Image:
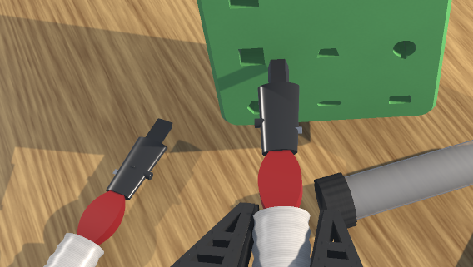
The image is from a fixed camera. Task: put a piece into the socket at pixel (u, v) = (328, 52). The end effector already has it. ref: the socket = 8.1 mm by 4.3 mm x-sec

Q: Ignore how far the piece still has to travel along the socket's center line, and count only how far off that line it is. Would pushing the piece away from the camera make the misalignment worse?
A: Yes
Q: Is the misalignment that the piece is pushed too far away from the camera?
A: Yes
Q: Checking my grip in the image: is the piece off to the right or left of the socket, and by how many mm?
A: Left, 18 mm
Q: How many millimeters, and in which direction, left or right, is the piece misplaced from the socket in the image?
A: 18 mm, left
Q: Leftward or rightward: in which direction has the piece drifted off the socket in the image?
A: Leftward
